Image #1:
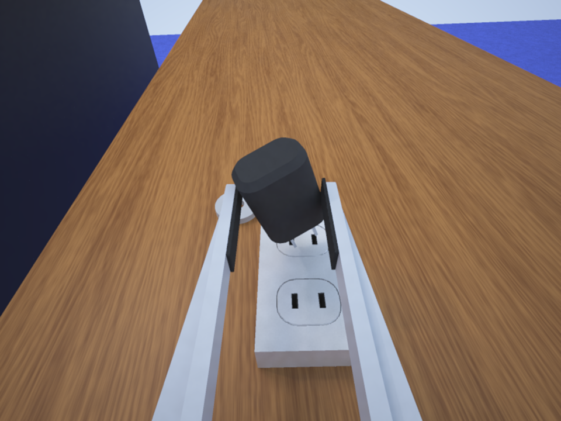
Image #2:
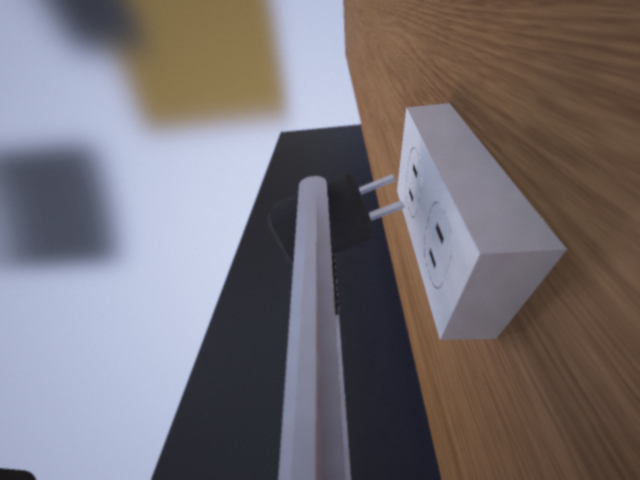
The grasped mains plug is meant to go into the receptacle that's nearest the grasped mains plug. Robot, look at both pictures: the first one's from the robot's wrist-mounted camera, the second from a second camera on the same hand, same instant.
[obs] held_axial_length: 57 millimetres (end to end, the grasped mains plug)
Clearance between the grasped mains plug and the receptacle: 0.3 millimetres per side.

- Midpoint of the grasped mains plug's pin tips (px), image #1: (304, 237)
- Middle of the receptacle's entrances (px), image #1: (302, 239)
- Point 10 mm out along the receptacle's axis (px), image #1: (303, 227)
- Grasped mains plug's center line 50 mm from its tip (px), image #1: (271, 171)
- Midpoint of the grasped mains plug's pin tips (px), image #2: (398, 190)
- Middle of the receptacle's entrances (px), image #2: (412, 183)
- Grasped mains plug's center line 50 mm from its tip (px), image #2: (295, 231)
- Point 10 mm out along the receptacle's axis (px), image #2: (389, 185)
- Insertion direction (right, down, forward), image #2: [0.99, -0.06, -0.09]
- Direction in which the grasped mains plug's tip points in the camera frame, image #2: [0.91, -0.34, -0.24]
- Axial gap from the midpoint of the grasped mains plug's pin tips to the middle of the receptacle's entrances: 6.8 mm
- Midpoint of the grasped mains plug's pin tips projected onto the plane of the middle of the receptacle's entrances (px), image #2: (415, 189)
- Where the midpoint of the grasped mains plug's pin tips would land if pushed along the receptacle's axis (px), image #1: (303, 245)
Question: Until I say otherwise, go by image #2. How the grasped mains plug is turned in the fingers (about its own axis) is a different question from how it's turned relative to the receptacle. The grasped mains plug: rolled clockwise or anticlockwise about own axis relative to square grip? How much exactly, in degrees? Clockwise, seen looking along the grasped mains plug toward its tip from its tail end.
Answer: Anticlockwise, 22.2 degrees
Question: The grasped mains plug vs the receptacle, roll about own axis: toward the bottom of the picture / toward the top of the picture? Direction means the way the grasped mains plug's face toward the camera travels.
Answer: Up
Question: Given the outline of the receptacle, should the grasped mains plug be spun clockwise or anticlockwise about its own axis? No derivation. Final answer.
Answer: Clockwise
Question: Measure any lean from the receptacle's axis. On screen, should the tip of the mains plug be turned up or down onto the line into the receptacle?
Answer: down
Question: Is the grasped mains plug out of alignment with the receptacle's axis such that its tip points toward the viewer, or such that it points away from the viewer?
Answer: Toward
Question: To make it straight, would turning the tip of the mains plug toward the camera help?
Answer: No
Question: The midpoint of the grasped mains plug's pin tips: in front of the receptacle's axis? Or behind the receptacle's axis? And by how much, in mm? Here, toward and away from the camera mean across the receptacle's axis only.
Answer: In front, 3.6 mm
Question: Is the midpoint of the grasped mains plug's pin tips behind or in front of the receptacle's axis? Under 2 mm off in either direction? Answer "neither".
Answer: In front
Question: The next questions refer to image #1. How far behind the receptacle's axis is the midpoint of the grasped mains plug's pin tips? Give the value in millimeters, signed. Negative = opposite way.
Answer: -4.5
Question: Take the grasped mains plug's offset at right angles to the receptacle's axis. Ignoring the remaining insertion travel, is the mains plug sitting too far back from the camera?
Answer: No.
